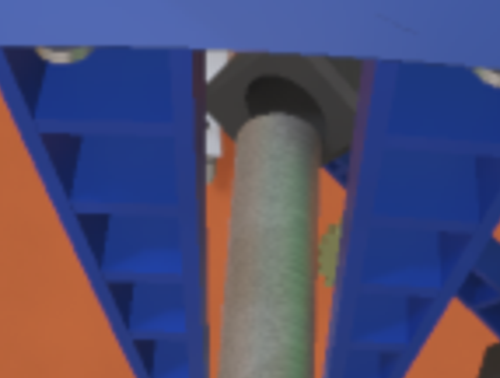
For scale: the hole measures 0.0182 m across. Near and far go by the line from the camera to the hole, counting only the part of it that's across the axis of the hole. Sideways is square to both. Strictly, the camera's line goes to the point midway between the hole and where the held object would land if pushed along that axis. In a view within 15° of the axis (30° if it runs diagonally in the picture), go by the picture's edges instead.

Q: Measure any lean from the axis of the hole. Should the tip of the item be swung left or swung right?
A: It should be swung right.
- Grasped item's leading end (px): x=279, y=135
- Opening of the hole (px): x=285, y=114
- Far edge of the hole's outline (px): x=265, y=136
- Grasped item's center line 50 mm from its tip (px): x=267, y=356
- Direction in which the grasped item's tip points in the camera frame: [0.01, -0.89, 0.45]
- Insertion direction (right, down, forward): [0.49, -0.74, 0.47]
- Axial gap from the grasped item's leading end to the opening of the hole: 3.0 mm
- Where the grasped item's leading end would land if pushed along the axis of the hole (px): x=287, y=126
